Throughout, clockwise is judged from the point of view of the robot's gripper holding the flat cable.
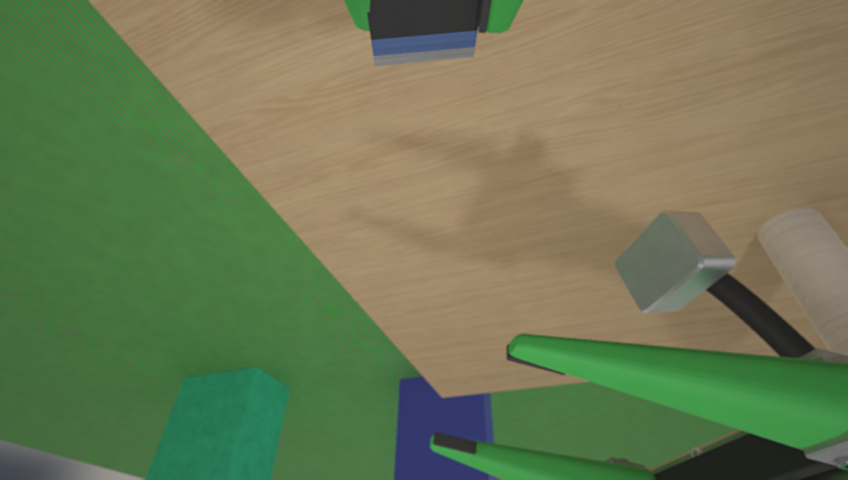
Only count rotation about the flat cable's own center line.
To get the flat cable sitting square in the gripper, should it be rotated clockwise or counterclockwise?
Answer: Clockwise
